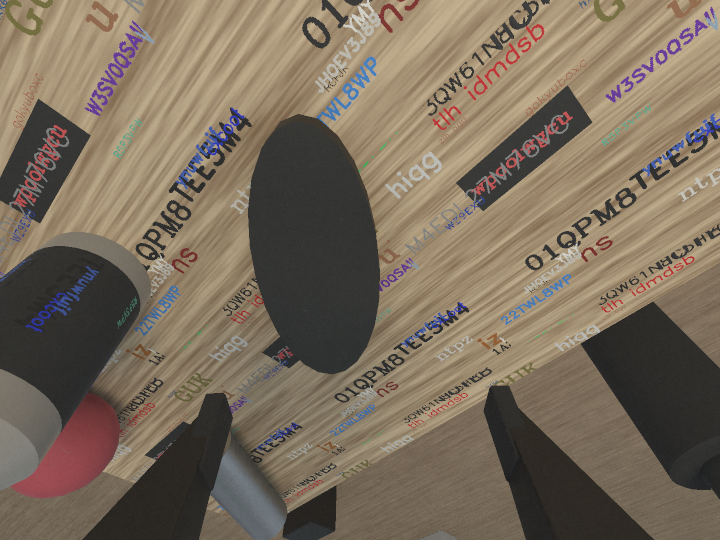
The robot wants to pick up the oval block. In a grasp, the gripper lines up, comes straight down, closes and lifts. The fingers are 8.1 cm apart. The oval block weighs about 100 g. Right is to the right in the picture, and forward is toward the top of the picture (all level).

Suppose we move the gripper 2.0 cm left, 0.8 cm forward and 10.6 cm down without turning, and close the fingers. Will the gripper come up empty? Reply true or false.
false

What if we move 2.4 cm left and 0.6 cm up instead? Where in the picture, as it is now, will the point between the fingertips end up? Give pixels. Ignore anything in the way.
(278, 421)

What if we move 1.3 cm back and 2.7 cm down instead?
(357, 365)
